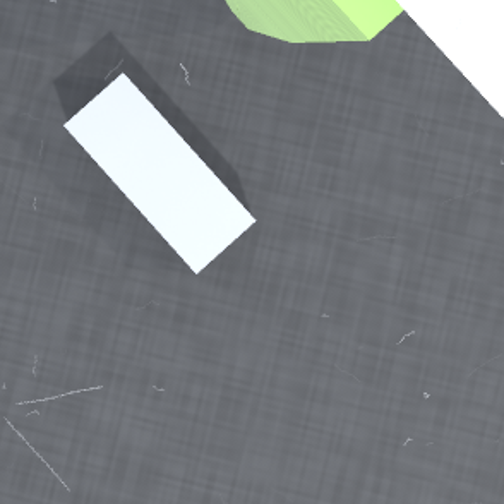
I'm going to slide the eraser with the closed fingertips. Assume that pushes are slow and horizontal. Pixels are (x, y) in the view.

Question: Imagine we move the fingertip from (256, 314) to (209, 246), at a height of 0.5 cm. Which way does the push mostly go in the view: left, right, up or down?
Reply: up

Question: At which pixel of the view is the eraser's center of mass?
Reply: (160, 174)

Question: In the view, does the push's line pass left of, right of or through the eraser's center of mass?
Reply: Through it

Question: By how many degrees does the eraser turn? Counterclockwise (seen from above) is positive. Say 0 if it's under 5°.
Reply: 0
